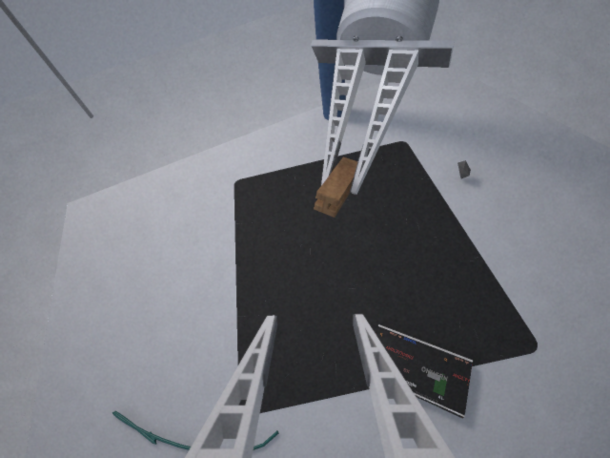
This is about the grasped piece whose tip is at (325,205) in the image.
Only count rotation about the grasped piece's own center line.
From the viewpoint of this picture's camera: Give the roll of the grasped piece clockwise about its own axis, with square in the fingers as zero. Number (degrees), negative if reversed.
11
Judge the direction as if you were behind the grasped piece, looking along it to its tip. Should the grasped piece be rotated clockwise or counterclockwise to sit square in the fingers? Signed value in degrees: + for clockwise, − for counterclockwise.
11
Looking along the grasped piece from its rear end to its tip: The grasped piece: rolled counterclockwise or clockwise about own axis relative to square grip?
Counterclockwise
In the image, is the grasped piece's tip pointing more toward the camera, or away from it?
Toward
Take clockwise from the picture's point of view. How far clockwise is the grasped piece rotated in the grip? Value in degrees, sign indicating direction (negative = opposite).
11
